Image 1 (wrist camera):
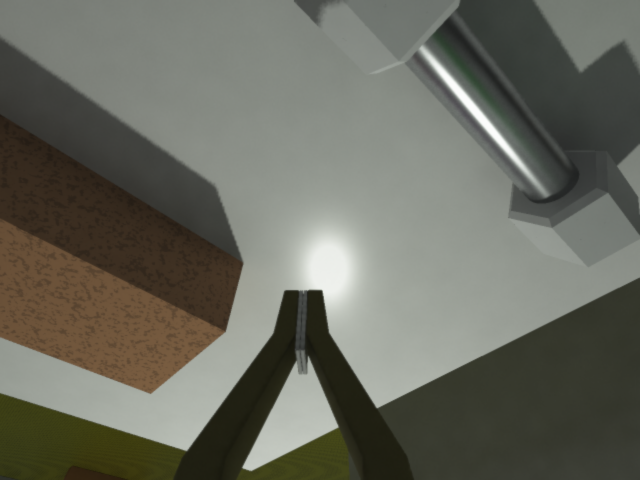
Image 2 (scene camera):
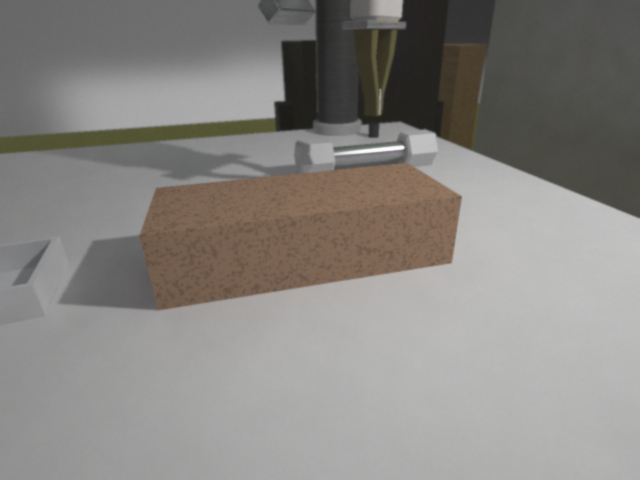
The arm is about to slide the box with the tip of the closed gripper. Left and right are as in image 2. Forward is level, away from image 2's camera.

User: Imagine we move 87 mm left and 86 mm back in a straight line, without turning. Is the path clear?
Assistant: Yes.
